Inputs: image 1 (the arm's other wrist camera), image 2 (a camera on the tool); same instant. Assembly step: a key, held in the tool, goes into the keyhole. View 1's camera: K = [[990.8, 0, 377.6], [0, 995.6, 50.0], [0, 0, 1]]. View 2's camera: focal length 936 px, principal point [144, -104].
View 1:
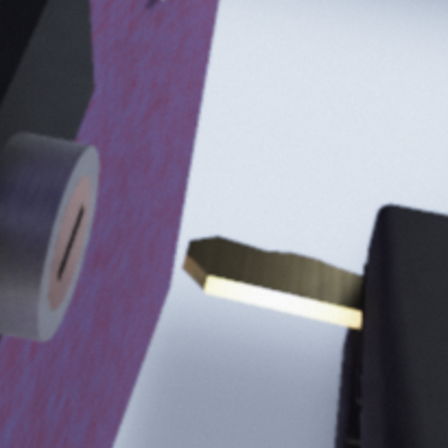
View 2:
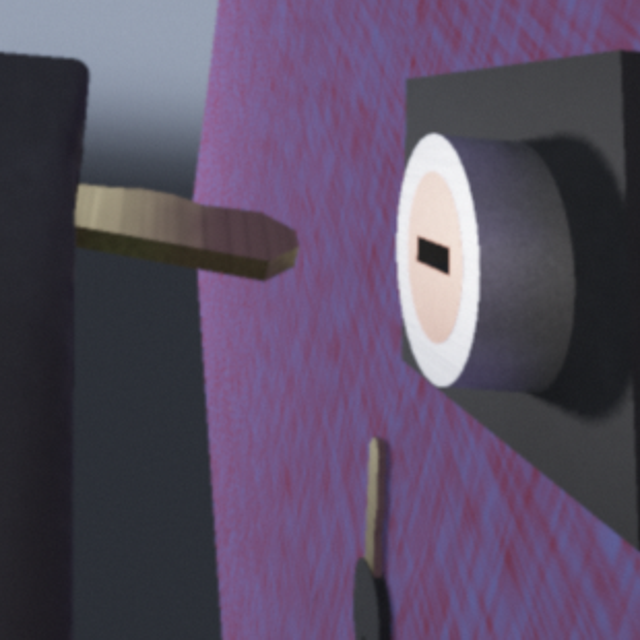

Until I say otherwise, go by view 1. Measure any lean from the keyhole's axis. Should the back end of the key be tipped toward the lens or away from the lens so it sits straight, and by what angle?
Toward the lens, 5°
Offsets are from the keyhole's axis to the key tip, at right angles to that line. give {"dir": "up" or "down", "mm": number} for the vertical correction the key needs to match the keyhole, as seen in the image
{"dir": "down", "mm": 1.0}
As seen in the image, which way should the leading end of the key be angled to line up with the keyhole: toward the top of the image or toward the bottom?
bottom
